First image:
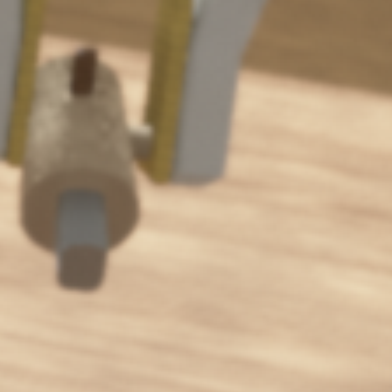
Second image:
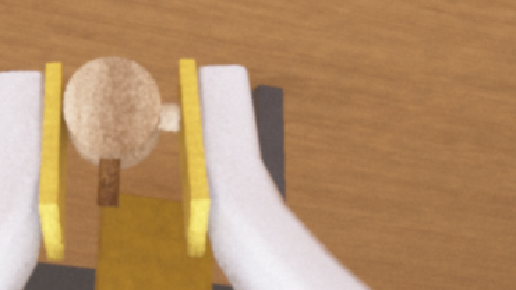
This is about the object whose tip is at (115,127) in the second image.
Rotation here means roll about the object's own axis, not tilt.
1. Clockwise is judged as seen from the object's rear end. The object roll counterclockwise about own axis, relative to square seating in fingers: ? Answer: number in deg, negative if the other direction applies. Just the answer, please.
-5

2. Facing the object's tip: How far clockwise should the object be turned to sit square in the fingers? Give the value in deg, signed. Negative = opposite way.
5

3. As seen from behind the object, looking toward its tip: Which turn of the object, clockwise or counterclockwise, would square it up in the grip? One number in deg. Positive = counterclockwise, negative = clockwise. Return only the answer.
5

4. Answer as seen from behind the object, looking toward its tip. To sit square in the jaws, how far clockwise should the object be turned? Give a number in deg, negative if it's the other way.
-5
